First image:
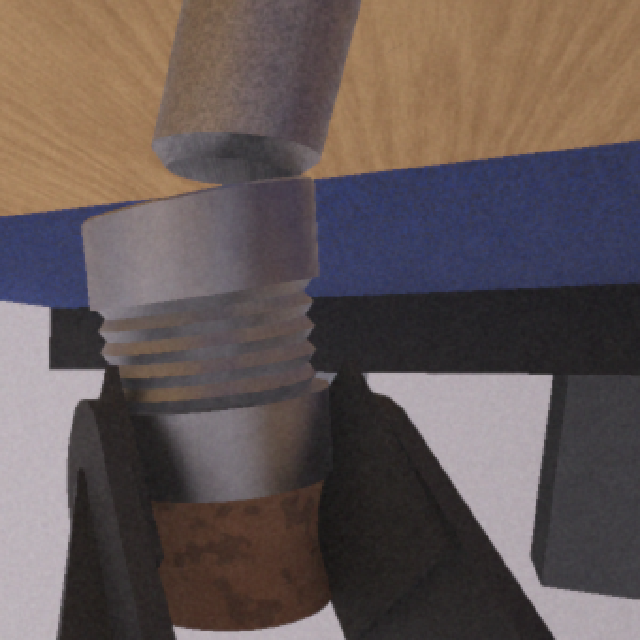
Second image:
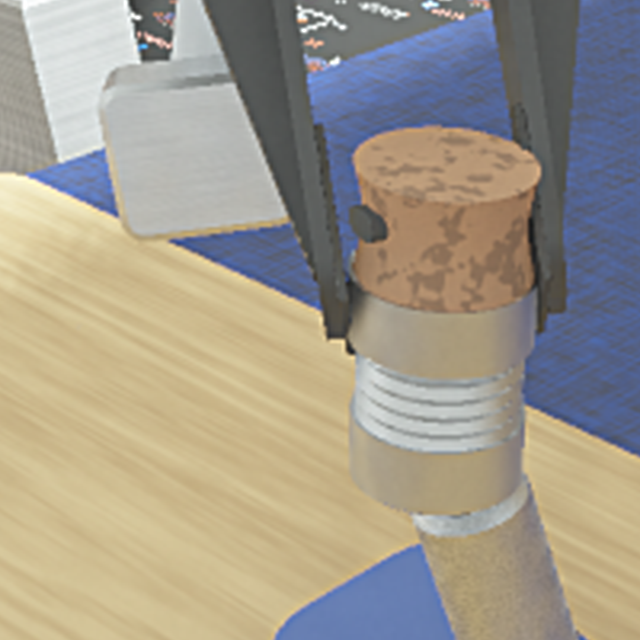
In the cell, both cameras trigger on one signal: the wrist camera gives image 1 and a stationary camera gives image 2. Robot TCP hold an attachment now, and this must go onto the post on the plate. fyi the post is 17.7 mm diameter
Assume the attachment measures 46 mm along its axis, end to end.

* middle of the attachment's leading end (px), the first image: (191, 203)
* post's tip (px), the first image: (228, 172)
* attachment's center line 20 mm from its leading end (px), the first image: (205, 379)
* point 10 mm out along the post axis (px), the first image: (207, 264)
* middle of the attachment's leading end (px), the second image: (436, 471)
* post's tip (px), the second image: (466, 487)
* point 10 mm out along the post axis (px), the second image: (448, 430)
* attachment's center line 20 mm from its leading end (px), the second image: (440, 345)
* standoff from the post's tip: 3.8 mm
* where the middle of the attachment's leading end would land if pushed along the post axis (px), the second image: (443, 492)
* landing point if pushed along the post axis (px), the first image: (199, 167)
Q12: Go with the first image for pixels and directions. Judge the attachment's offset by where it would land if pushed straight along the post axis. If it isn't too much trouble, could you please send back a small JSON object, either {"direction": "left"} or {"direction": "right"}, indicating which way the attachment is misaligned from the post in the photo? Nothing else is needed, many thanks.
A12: {"direction": "left"}
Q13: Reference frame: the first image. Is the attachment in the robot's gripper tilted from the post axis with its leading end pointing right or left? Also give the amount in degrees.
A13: 17° left
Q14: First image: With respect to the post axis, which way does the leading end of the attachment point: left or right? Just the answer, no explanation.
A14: left
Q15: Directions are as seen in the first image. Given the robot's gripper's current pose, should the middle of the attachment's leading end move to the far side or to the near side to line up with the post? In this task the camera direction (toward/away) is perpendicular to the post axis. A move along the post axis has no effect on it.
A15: far side
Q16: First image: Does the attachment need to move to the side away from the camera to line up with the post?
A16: Yes
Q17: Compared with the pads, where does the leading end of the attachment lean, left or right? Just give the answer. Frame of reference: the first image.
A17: left
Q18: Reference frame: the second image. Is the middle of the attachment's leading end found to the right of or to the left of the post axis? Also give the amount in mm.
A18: 3.4 mm left
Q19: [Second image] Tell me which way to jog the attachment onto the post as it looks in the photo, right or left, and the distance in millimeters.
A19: Right, 3.4 millimeters
